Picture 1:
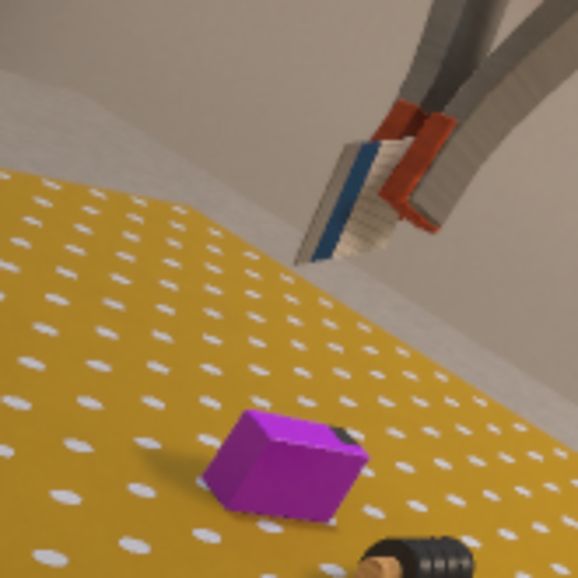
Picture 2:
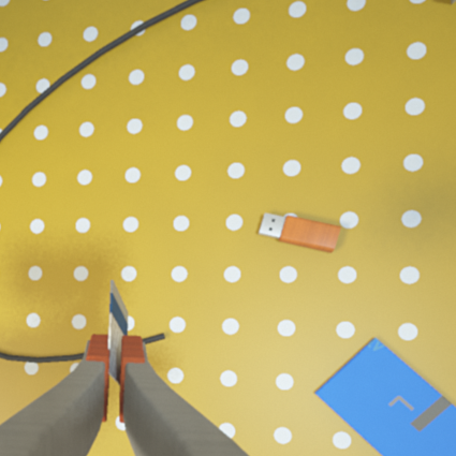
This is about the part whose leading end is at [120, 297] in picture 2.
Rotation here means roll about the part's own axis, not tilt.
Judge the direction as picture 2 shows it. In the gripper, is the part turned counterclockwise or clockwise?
Counterclockwise
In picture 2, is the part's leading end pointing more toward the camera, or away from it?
Away
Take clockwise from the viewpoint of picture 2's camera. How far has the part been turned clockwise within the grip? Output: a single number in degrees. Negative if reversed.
-11
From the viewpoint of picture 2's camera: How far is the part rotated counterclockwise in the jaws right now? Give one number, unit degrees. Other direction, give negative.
+11
